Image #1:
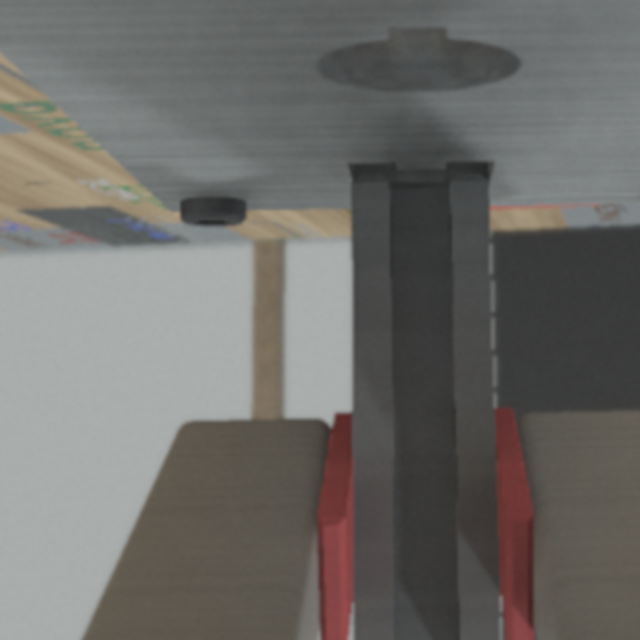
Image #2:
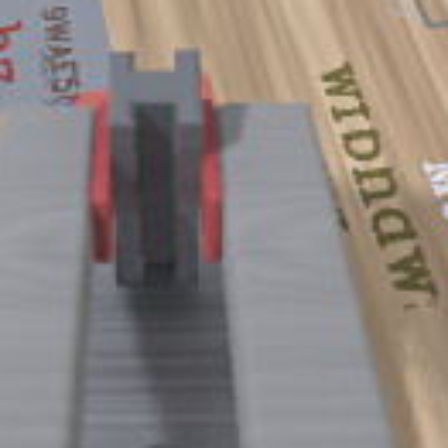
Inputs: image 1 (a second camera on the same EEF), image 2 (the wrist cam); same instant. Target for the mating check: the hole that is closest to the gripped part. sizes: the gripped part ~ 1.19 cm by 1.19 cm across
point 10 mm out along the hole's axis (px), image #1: x=423, y=285
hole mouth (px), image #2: x=157, y=248
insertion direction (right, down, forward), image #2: [0.01, 0.66, 0.75]
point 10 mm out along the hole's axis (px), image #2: x=156, y=216
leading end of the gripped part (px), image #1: x=420, y=185
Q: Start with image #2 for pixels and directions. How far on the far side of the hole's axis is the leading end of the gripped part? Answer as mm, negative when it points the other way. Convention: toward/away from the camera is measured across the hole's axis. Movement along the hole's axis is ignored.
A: -0.8
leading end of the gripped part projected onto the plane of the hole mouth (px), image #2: x=158, y=253
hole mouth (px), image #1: x=421, y=176
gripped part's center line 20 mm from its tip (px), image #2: x=156, y=181
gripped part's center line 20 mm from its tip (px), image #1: x=423, y=411
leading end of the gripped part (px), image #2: x=158, y=249
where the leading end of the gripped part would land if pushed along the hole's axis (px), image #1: x=420, y=174
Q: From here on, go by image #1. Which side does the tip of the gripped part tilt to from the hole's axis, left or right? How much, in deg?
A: 0.0 degrees
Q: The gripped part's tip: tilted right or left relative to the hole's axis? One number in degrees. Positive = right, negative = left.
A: 0.0
